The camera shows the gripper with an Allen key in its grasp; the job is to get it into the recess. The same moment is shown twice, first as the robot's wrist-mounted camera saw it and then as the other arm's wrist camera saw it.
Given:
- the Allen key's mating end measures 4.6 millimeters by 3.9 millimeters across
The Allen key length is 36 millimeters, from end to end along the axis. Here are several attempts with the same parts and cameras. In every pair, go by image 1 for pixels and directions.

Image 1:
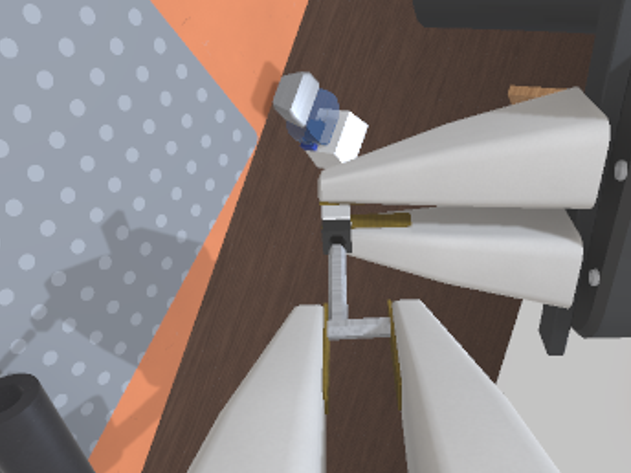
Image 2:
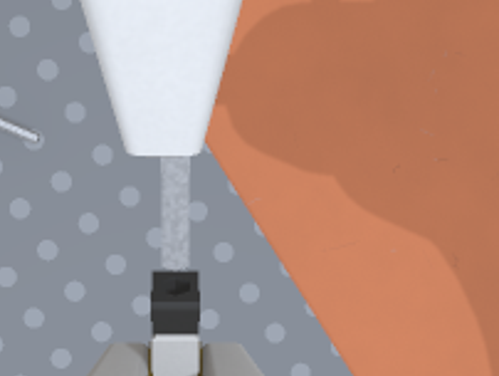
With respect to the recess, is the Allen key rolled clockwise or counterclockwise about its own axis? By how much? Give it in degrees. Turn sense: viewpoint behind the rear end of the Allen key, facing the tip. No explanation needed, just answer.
0.0 degrees
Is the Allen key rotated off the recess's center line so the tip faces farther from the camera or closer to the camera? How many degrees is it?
0.0 degrees
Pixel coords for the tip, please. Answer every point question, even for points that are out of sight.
(337, 250)
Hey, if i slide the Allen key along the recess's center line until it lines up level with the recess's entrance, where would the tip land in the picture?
(337, 242)
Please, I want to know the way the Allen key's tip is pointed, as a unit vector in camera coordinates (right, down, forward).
[-0.03, -0.60, 0.80]

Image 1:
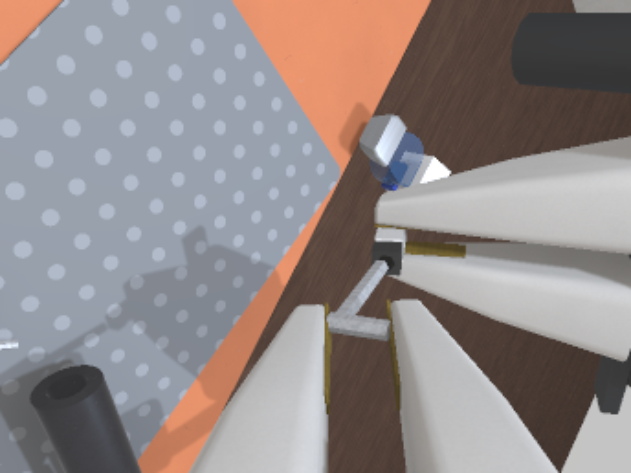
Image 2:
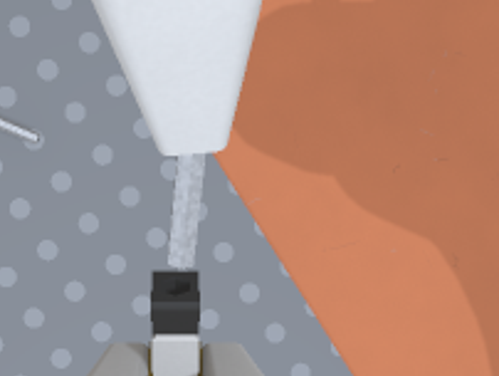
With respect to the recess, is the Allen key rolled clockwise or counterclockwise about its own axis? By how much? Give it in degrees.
1.2 degrees counterclockwise
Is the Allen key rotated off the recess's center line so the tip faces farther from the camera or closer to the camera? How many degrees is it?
3.3 degrees farther
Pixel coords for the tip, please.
(381, 266)
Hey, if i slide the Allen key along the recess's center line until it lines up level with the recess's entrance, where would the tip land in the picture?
(382, 260)
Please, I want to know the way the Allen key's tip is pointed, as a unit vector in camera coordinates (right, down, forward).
[0.33, -0.43, 0.84]

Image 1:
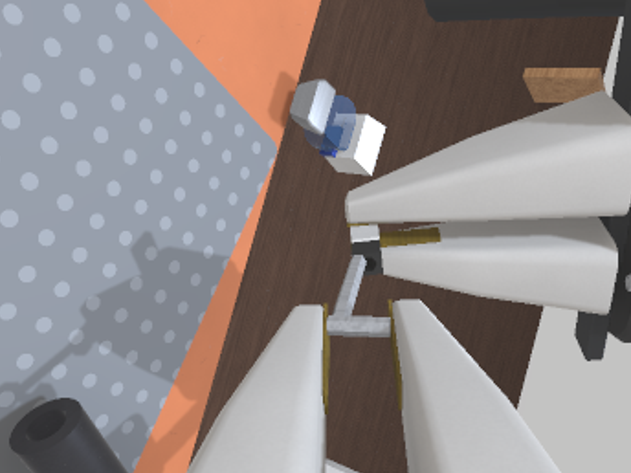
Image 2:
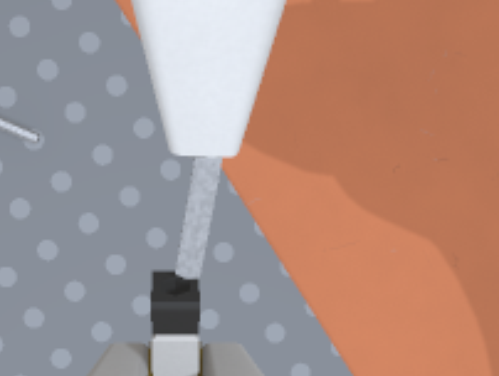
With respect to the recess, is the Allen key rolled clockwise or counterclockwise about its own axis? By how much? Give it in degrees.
3.4 degrees clockwise
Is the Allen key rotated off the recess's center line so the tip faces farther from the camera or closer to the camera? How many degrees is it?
8.6 degrees farther
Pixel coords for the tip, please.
(358, 261)
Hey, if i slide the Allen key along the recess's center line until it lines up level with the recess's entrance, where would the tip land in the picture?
(358, 259)
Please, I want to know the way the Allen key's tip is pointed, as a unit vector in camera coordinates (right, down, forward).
[0.15, -0.49, 0.86]

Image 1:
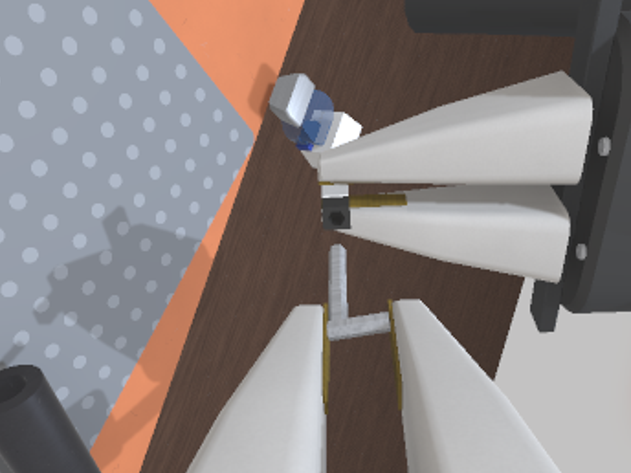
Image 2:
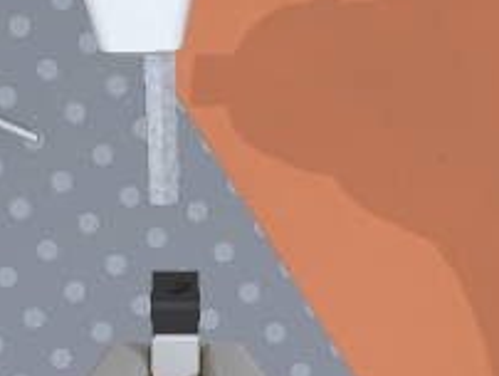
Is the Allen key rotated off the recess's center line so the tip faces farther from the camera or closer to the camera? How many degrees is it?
1.1 degrees closer
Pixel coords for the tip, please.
(337, 250)
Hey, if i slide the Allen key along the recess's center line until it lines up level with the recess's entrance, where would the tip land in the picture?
(336, 223)
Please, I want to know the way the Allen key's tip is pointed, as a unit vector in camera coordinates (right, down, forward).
[-0.03, -0.60, 0.80]

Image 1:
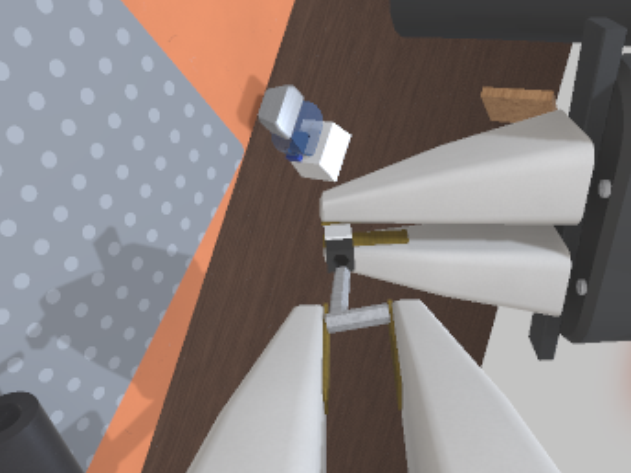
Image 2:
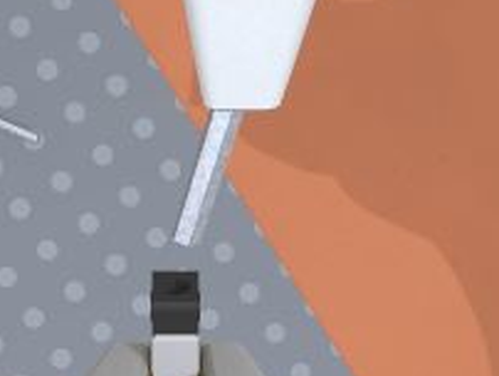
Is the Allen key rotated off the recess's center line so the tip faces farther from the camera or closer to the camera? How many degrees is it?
15.8 degrees farther
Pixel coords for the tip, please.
(342, 273)
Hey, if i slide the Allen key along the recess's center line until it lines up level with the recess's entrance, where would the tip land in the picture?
(340, 257)
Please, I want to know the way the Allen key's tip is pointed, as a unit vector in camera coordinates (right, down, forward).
[0.02, -0.37, 0.93]

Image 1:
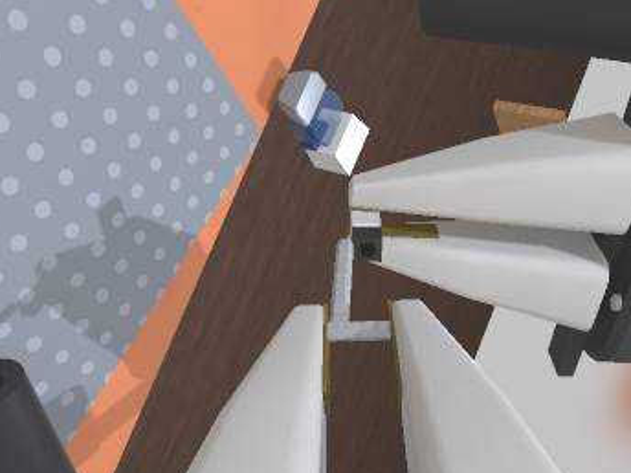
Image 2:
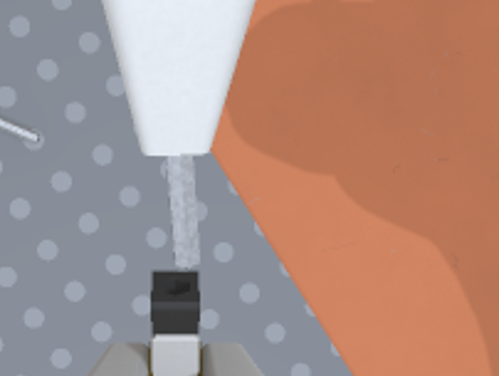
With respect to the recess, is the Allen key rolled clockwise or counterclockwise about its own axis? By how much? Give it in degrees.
6.1 degrees counterclockwise
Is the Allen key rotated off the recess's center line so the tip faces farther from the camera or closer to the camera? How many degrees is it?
4.2 degrees closer
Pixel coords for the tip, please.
(345, 244)
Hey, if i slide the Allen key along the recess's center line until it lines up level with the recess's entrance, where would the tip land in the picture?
(345, 243)
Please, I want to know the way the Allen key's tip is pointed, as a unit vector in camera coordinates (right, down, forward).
[0.04, -0.66, 0.75]
